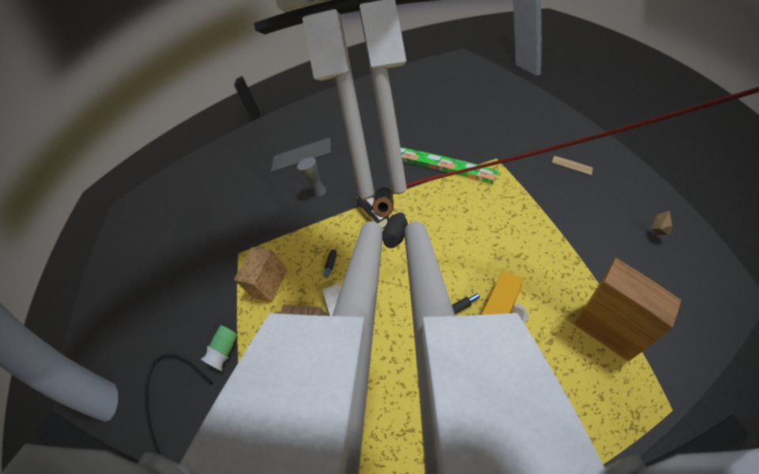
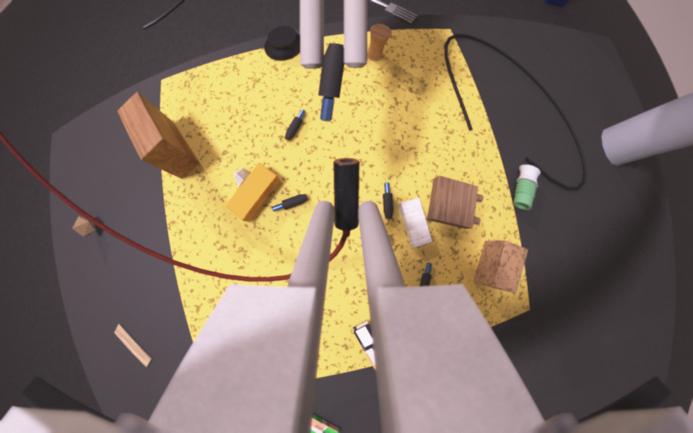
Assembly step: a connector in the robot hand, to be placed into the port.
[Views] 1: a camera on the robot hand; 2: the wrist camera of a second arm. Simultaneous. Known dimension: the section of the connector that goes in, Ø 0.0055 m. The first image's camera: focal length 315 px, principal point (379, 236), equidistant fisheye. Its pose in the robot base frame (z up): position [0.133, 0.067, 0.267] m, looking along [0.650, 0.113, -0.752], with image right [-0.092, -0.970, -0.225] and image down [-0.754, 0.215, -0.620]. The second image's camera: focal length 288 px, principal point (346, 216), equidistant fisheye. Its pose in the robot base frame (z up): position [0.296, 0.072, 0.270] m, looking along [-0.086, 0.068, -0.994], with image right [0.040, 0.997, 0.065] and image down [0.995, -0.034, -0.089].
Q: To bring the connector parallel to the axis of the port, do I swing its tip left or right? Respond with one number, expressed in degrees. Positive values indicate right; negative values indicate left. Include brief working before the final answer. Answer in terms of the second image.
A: Tip at (325, 120)
30 mm back along its center line: (334, 54)
If it were straight, that would be at (324, 54)
The difference has a component of 9.9 px right
At about 2.35 px/mm, that's 9.9 / 2.35 = 4.2 mm
Its tail end leans asin(4.2 / 30) = 8° that way, so its tip points left
So: +8

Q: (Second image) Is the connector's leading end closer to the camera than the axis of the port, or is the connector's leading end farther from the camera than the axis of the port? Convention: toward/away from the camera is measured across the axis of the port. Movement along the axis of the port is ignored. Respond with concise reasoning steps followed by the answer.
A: The second image: tip at (325, 120), port at (346, 161)
The first image: tip at (400, 216), port at (382, 207)
Let g be the gap along the axis, d the offset away from the second image's camera, and s the offset to the right in the second image
s ≈ -9.1 mm
In the second image it looks 18.1 mm out along the axis: 0.96 g + 0.27 d + 0.01 s = 18.1
In the first image it looks 3.5 mm out along the axis: 0.23 g + 0.92 d + 0.32 s = 3.5
Solving: g = 18.3 mm, d = 2.4 mm
So: Farther

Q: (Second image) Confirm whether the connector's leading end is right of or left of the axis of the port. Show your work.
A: Tip at (325, 120), port at (346, 161)
Gap along the axis ≈ 18.2 mm
Pushed straight in, it lands at (326, 159)
Its miss has a component of 20.0 px left
Scale that way ≈ 2.19 px/mm
Offset = 20.0 / 2.19 = 9.1 mm
So: Left
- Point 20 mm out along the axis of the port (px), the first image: (381, 216)
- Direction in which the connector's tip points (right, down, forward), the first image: [0.18, -0.35, 0.92]
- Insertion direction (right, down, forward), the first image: [0.04, -0.32, 0.95]
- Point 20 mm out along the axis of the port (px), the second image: (346, 117)
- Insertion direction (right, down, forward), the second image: [0.00, 0.89, 0.45]
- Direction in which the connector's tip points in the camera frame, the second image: [-0.14, 0.89, 0.43]
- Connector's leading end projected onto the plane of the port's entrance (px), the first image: (399, 208)

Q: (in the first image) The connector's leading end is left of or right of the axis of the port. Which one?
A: Right

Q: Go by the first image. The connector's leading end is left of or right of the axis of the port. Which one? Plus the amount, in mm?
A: Right, 9.5 mm
